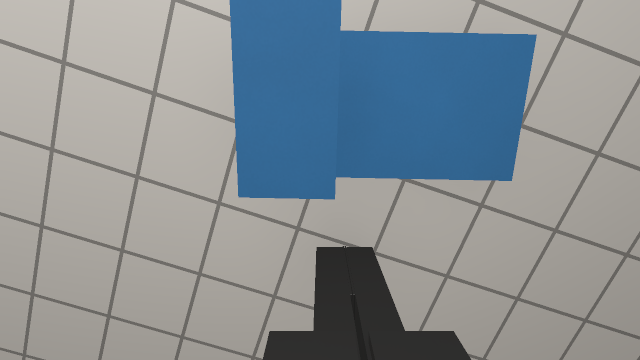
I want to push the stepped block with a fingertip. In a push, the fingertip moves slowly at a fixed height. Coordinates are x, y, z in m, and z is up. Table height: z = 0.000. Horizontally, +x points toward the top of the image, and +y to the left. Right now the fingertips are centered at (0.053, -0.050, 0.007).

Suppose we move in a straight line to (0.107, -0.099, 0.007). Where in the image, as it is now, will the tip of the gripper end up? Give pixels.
(464, 145)

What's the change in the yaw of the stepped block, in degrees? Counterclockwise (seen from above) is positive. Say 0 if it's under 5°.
23

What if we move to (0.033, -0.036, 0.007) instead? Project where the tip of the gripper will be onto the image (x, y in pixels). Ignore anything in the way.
(313, 302)

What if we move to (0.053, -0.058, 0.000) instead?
(358, 256)

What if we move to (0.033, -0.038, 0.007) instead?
(317, 303)
